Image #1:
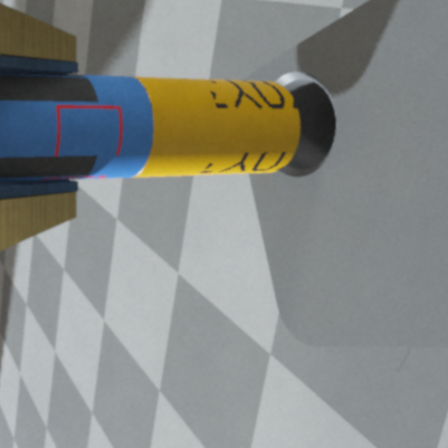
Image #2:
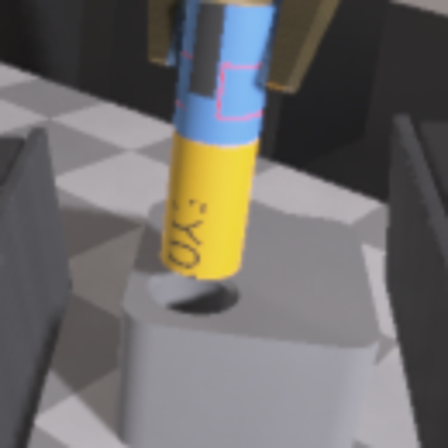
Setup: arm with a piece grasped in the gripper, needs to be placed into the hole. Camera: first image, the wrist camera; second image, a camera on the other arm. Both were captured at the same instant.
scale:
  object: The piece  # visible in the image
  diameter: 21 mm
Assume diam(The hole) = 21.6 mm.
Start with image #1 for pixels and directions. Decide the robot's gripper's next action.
Shift the piece 1 mm up in the image and 1 mm away from the camera. Then slide it straight in.
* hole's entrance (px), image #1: [294, 124]
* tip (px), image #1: [267, 126]
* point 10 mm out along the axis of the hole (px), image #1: [260, 124]
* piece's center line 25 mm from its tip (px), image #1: [174, 126]
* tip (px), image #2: [200, 260]
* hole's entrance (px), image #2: [193, 290]
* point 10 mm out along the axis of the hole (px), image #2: [197, 257]
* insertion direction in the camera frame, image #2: [-0.13, 0.90, 0.42]
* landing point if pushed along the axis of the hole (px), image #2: [196, 289]
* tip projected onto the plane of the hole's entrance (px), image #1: [297, 126]
